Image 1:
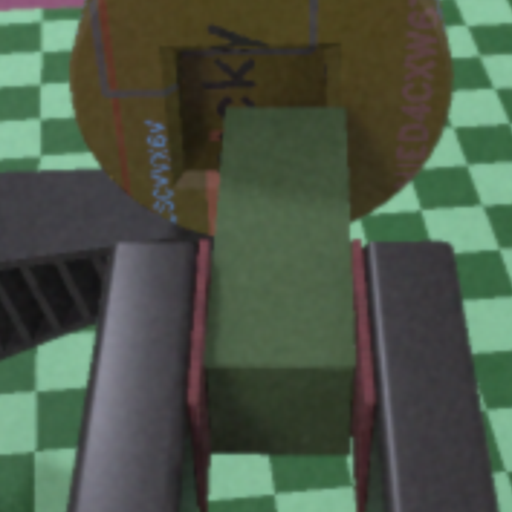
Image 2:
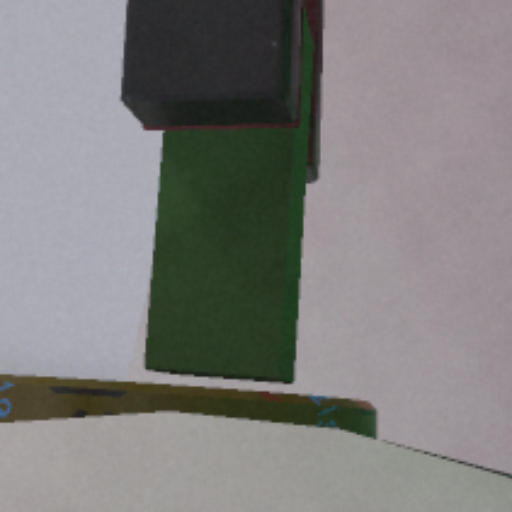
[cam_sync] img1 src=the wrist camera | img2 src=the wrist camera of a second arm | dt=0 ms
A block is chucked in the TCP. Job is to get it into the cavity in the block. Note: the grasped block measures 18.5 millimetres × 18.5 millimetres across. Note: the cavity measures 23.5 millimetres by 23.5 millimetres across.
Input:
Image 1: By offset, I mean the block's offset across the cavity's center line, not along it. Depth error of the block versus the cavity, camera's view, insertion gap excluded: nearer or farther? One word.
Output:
farther
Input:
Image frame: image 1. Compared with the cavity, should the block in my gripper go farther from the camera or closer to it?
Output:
It should go closer to the camera.
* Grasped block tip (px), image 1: (285, 153)
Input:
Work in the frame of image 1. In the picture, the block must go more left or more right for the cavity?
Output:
More left
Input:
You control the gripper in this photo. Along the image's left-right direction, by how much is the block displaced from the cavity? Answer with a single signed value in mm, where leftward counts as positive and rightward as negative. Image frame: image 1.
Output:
-5.4 mm
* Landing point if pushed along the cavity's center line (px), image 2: (221, 393)
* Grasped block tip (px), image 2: (222, 377)
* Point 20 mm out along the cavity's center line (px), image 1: (249, 199)
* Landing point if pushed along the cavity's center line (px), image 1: (285, 145)
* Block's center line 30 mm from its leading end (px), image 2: (236, 174)
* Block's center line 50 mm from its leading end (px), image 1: (280, 391)
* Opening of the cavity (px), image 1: (252, 120)
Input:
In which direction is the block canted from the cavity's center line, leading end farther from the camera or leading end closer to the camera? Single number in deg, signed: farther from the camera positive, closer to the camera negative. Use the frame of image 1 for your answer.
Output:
-1
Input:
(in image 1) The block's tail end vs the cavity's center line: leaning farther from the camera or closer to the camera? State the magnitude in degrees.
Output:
Farther, 1 degree
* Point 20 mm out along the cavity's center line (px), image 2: (187, 249)
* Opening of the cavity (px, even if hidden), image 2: (179, 389)
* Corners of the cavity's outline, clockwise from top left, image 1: (173, 57), (327, 55), (324, 177), (183, 179)
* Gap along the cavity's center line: 2.2 mm
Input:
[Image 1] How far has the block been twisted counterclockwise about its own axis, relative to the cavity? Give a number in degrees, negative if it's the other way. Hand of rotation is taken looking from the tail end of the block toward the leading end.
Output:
0
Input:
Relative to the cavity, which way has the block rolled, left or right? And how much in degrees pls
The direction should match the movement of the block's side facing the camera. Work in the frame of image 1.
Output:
0 degrees
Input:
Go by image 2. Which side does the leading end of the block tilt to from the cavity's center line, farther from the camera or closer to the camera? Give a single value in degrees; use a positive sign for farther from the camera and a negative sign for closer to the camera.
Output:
+1
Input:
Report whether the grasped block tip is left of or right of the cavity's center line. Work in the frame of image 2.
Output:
Right
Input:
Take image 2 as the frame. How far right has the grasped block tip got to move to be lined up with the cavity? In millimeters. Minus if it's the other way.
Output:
-5.9
